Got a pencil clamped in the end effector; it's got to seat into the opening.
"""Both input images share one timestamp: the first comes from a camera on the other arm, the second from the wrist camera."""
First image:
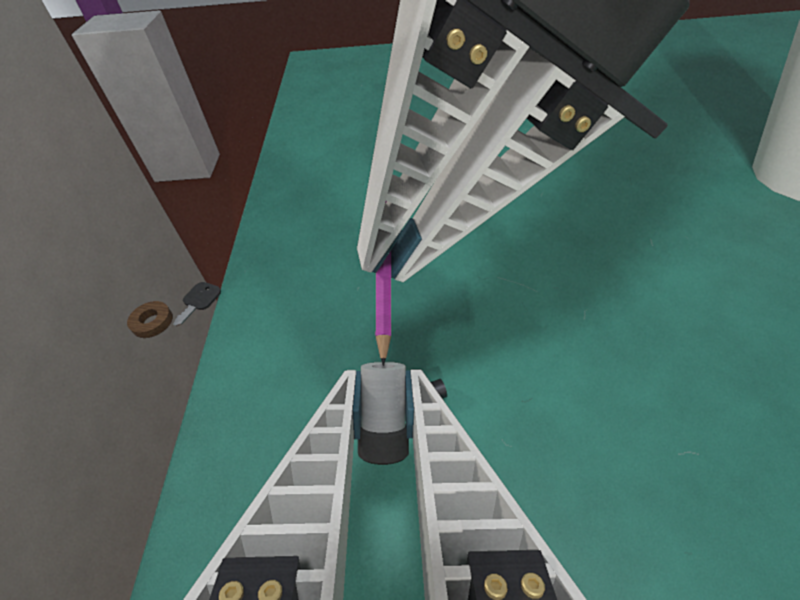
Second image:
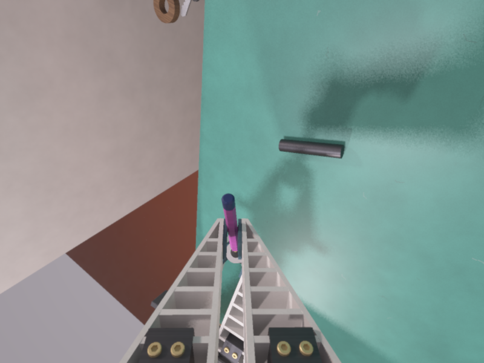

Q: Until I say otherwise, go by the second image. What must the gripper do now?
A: Swing the pencil's rear end 10° left and 19° down in the image, pivoting on its leading end. Then slide it straight in.
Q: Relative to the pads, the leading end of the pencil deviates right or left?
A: right
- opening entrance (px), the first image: (383, 366)
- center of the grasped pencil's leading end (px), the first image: (383, 365)
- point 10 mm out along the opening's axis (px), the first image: (383, 340)
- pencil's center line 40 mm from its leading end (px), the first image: (383, 271)
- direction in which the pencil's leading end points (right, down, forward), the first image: [0.01, 0.94, -0.34]
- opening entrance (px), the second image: (235, 252)
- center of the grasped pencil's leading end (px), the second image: (235, 252)
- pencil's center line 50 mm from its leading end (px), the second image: (232, 226)
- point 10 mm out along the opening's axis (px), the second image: (232, 252)
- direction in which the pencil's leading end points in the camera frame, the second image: [0.03, 0.55, 0.83]
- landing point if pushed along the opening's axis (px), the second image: (235, 252)
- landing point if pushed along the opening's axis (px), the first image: (383, 366)
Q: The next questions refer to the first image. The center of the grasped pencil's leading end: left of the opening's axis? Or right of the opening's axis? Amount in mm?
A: 0.0 mm
